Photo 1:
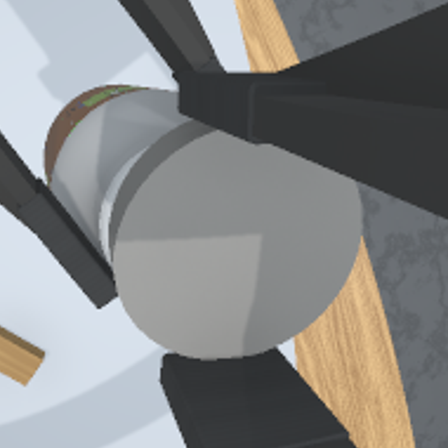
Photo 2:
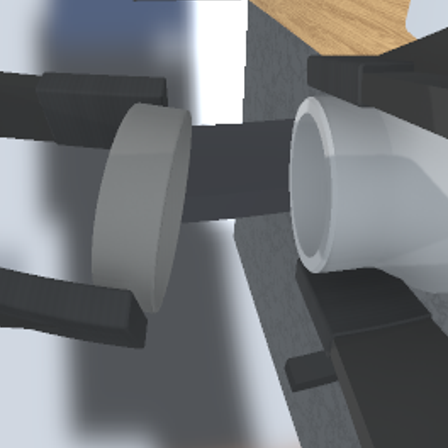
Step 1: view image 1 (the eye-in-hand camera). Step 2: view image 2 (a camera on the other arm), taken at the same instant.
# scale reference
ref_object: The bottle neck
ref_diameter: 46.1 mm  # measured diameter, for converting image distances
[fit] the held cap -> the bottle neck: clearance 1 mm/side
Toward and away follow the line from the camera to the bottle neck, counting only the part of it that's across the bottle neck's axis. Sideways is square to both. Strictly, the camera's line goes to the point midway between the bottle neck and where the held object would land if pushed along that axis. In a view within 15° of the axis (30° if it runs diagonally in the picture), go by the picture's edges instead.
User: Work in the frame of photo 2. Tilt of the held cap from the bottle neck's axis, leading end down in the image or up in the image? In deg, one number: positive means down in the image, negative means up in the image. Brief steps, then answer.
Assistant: Leading end at (175, 212)
10 mm back along its center line: (134, 205)
If it were straight, that would be at (134, 210)
The difference has a component of 5.6 px up in the image
At about 3.99 px/mm, that's 5.6 / 3.99 = 1.4 mm
Its rear end leans asin(1.4 / 10) = 8° that way, so its leading end points down in the image
Final answer: 8
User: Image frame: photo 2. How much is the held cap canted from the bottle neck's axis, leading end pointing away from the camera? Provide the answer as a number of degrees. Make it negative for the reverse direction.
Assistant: -1
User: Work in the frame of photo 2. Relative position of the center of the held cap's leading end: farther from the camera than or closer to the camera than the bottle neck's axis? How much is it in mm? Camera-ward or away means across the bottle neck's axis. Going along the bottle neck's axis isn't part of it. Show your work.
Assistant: Photo 2: leading end at (175, 212), bottle neck at (306, 185)
Photo 1: leading end at (228, 227), bottle neck at (185, 221)
Let g be the gap along the axis, d the offset away from photo 2's camera, and s the offset downward in photo 2
s ≈ 6.3 mm
In photo 2 it looks 31.2 mm out along the axis: 0.97 g + 0.24 d - 0.01 s = 31.2
In photo 1 it looks 7.6 mm out along the axis: 0.37 g + 0.9 d - 0.22 s = 7.6
Solving: g = 33.1 mm, d = -3.6 mm
Final answer: closer, 3.6 mm
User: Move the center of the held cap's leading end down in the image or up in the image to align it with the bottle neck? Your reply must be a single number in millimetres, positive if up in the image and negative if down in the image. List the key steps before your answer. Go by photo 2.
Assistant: Leading end at (175, 212), bottle neck at (306, 185)
Gap along the axis ≈ 33.1 mm
Pushed straight on, it lands at (310, 209)
Its miss has a component of 24.4 px down in the image
Scale that way ≈ 3.89 px/mm
Offset = 24.4 / 3.89 = 6.3 mm
Final answer: 6.3
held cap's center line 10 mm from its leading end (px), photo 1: (242, 247)
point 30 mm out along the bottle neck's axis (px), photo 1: (222, 256)
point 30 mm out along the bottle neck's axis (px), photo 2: (189, 187)
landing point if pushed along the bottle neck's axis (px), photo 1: (185, 195)
